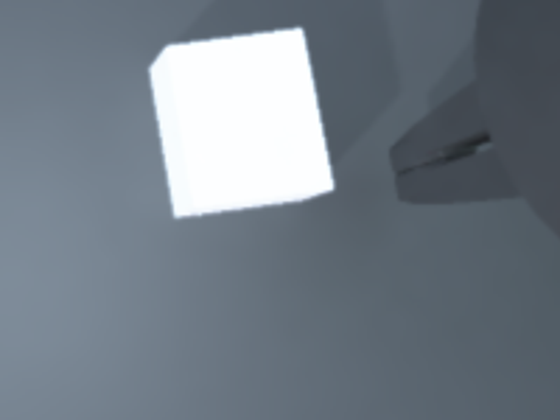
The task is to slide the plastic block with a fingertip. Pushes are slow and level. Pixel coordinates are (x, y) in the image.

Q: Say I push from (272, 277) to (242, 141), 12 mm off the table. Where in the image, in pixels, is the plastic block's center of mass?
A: (236, 125)

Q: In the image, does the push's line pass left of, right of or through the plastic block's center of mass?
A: Through it

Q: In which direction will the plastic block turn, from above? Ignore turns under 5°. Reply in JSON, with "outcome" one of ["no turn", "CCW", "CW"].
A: {"outcome": "no turn"}
